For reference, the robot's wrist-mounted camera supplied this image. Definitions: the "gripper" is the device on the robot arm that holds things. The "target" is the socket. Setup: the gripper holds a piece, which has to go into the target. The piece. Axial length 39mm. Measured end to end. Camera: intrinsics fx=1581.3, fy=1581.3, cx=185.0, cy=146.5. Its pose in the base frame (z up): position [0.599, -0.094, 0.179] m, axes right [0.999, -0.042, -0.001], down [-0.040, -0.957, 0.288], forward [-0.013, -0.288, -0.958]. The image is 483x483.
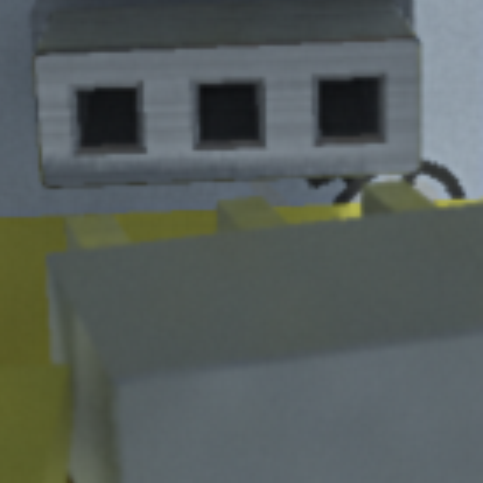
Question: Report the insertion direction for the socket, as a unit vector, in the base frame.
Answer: [0.00, 0.00, -1.00]

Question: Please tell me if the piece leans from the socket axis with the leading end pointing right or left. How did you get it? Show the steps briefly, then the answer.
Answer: Leading end at [239, 219]
30 mm back along its center line: [382, 377]
If it were straight, that would be at [255, 385]
The difference has a component of 128.7 px right
At about 16.56 px/mm, that's 128.7 / 16.56 = 7.8 mm
Its rear end leans asin(7.8 / 30) = 15° that way, so its leading end points left
So: left

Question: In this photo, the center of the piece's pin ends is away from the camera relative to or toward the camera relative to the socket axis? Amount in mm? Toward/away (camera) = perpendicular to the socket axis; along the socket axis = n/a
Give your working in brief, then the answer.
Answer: Leading end at [239, 219], socket at [228, 114]
Gap along the axis ≈ 33.6 mm
Pushed straight in, it lands at [228, 106]
Its miss has a component of 7.3 px toward the camera
Scale that way ≈ 9.76 px/mm
Offset = 7.3 / 9.76 = 0.7 mm
So: toward, 0.7 mm

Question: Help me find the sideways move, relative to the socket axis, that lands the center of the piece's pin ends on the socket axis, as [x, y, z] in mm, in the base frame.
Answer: [0.0, -0.8, 0.0]

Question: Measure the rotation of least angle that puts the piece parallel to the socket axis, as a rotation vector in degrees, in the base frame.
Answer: [-1, -15, 0]
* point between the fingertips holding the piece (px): [396, 381]
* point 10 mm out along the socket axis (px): [231, 142]
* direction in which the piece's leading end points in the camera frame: [-0.26, -0.28, 0.92]
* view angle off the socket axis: 16 deg
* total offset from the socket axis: 0.8 mm
